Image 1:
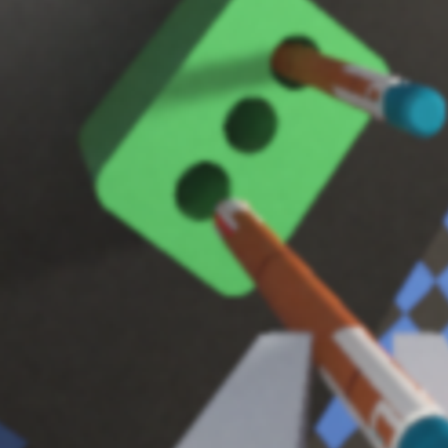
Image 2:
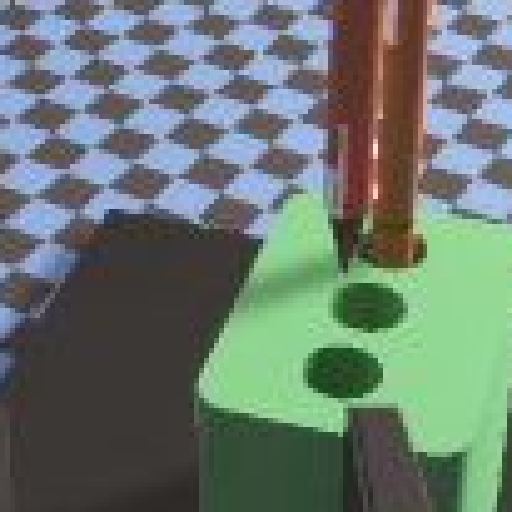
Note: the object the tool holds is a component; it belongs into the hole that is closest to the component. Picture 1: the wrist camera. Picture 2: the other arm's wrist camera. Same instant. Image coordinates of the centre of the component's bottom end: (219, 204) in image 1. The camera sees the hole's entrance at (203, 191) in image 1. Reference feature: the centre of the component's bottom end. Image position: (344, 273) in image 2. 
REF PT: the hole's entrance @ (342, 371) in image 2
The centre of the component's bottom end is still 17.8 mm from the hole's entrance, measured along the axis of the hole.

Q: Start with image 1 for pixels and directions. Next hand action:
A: It's lined up and straight, so guide it straight in.
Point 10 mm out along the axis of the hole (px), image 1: (211, 201)
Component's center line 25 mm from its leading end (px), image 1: (246, 237)
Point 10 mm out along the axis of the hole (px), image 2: (345, 319)
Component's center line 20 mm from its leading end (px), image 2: (350, 160)
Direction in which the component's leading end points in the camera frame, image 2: [0.01, 0.84, 0.54]
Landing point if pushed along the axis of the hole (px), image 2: (339, 367)
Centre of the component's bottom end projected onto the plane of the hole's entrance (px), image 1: (203, 185)
